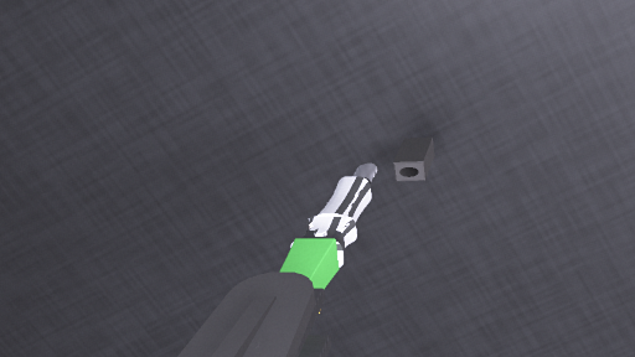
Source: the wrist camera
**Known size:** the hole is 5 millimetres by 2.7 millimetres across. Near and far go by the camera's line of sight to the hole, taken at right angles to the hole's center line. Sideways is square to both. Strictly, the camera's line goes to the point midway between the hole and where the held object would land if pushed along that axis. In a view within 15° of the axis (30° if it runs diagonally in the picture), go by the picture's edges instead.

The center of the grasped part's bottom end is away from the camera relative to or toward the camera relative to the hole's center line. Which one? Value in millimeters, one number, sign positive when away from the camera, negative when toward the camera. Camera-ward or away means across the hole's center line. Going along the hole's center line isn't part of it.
-6.3

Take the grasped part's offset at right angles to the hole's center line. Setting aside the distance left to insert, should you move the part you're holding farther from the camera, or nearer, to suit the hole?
Farther

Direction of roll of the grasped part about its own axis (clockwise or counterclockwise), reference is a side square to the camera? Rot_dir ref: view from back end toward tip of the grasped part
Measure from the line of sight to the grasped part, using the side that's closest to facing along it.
counterclockwise

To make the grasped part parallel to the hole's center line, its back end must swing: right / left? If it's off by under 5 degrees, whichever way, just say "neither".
neither

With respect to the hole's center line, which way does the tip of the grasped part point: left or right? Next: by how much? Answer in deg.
1.3 degrees right

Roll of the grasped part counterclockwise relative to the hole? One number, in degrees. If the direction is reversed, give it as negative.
-1.7
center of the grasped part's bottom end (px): [369, 165]
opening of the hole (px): [409, 172]
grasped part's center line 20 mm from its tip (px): [347, 203]
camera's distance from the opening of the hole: 22.8 cm
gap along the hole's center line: 18.3 mm
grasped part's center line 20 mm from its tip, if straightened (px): [349, 204]
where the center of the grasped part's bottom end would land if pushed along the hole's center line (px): [384, 136]
